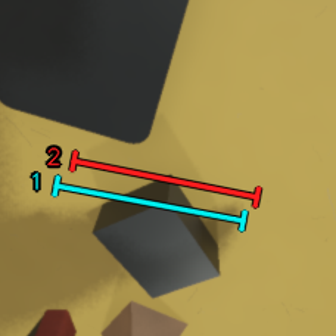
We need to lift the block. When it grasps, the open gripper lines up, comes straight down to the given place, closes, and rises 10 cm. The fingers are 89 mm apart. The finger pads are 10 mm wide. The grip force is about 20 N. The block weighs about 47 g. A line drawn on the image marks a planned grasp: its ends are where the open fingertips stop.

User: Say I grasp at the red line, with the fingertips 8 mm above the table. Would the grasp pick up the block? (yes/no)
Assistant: no
